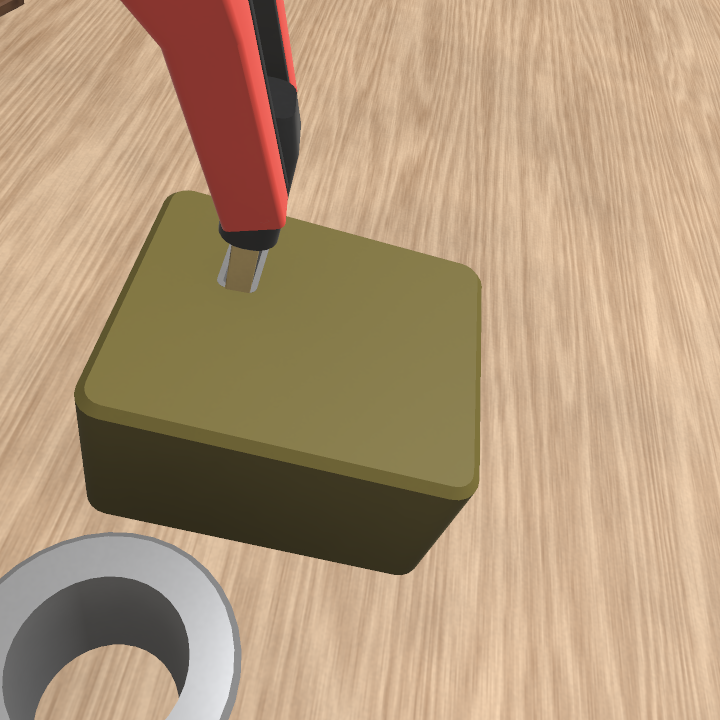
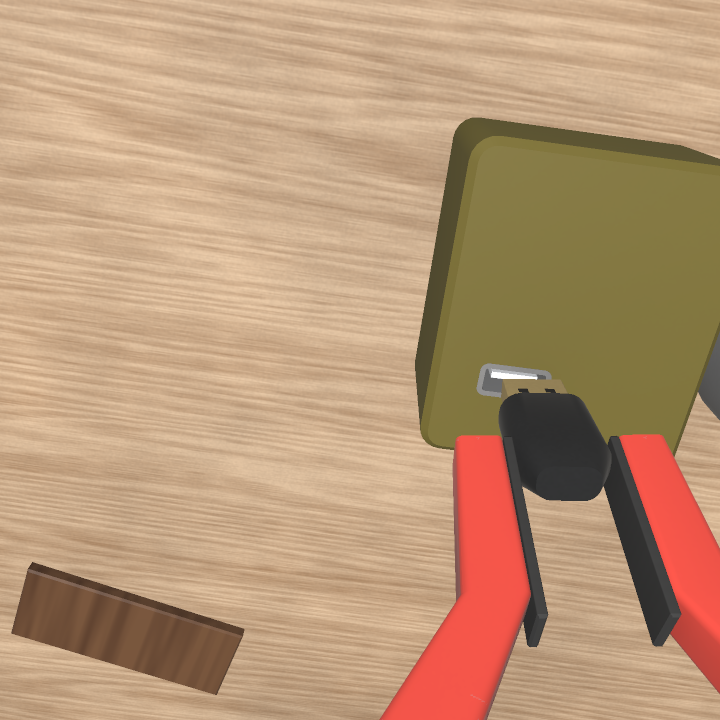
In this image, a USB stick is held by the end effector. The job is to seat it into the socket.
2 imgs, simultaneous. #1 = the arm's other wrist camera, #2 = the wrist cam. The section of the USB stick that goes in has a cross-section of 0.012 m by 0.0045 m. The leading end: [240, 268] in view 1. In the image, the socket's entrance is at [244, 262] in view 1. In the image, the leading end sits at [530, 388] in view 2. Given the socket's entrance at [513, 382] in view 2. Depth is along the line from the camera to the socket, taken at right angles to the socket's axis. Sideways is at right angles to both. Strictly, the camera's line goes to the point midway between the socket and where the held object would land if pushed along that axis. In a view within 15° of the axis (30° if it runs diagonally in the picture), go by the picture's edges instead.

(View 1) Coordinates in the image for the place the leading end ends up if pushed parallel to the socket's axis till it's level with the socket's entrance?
[239, 274]

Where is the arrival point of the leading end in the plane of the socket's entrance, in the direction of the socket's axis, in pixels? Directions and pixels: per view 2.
[529, 385]

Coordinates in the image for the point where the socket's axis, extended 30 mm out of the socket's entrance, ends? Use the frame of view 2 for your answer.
[543, 462]

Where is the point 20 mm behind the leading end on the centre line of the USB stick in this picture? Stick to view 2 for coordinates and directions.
[549, 435]

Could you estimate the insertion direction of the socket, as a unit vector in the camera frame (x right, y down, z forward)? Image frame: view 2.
[0.02, -0.41, 0.91]

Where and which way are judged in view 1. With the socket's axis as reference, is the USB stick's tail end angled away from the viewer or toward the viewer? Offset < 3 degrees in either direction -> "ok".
ok

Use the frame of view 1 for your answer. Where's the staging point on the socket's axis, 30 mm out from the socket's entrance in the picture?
[265, 127]

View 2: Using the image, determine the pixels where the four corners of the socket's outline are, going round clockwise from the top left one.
[486, 367], [546, 375], [541, 397], [481, 390]

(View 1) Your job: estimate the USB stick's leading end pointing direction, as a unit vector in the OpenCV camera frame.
[-0.28, 0.61, 0.74]

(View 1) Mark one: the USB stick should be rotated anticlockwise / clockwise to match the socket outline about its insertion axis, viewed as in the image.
clockwise

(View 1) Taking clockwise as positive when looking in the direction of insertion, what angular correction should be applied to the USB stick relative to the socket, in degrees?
7.4°

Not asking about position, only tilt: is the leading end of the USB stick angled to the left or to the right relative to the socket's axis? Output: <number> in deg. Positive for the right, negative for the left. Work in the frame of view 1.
-1.8

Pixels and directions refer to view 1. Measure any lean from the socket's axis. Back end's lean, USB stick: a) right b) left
a

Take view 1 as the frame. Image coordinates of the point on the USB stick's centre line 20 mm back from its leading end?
[257, 182]

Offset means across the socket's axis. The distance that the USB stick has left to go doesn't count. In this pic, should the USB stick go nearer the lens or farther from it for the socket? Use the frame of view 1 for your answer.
Farther

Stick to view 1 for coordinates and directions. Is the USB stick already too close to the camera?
Yes

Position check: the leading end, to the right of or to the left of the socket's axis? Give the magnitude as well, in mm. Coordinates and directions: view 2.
2.8 mm right

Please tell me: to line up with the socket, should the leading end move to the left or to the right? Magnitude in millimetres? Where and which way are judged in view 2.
2.8 mm left

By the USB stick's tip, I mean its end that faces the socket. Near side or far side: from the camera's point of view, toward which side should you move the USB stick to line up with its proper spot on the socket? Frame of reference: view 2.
Near side

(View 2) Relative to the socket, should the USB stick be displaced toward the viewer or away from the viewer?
Toward the viewer
